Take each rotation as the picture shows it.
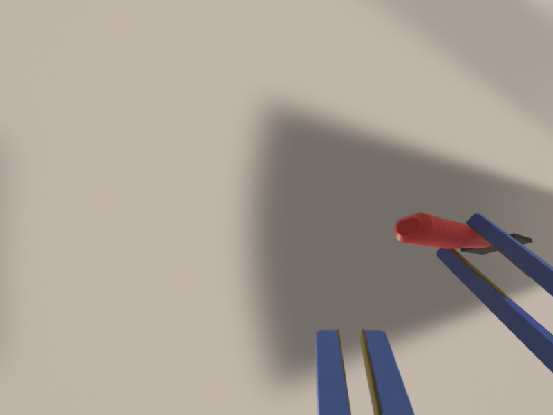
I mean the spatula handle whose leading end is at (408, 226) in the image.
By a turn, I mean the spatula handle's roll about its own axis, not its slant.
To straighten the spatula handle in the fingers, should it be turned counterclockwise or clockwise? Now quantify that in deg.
counterclockwise, 30 degrees
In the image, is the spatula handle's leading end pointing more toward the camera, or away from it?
toward
